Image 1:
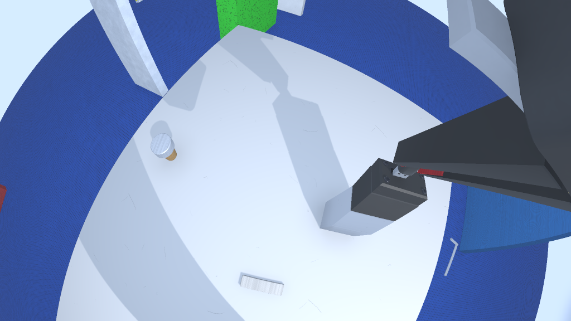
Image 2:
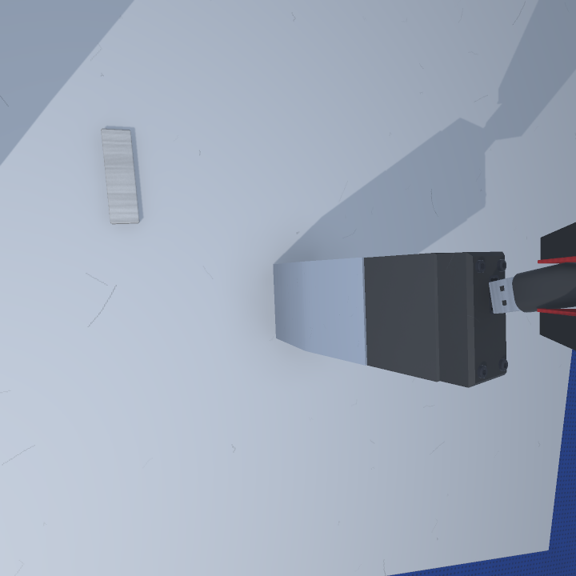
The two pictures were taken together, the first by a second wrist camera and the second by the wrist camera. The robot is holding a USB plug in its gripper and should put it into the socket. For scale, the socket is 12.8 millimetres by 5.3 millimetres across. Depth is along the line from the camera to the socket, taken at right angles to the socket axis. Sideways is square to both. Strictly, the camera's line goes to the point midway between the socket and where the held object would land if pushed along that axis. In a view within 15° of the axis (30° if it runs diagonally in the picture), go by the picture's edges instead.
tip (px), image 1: (399, 174)
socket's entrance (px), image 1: (397, 172)
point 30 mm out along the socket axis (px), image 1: (419, 150)
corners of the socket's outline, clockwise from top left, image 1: (390, 167), (402, 171), (403, 177), (391, 172)
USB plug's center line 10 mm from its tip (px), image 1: (404, 169)
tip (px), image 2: (495, 297)
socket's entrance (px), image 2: (494, 294)
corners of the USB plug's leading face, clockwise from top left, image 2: (488, 282), (496, 282), (501, 313), (493, 313)
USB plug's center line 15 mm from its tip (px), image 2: (530, 291)
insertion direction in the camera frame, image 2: [-0.57, -0.01, 0.82]
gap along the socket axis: 0.002 m
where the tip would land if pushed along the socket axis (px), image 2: (490, 297)
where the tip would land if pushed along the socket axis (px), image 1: (398, 175)
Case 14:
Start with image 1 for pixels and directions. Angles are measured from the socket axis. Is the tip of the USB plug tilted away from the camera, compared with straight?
Yes
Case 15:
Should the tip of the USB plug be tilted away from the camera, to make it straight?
No
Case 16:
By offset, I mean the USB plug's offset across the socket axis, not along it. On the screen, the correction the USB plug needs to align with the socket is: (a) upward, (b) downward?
(a) upward
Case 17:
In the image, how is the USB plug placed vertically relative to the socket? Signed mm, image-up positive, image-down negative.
-3 mm
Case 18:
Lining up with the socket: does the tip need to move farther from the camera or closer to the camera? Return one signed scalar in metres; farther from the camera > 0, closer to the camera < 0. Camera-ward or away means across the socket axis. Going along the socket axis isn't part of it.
0.001
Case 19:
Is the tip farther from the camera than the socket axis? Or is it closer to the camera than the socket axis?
closer
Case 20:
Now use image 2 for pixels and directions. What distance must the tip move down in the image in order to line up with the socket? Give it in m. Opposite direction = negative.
-0.001
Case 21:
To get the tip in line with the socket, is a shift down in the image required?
no
